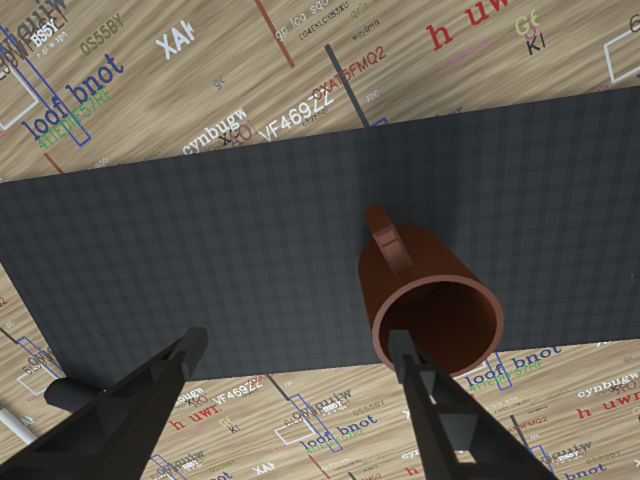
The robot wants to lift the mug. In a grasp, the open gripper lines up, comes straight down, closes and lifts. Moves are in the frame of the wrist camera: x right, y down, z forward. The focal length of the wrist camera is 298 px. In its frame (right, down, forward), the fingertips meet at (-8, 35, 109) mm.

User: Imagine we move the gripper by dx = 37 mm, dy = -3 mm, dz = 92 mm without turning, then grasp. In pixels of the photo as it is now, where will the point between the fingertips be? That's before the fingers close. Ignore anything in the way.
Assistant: (362, 287)

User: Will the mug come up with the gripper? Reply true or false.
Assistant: true
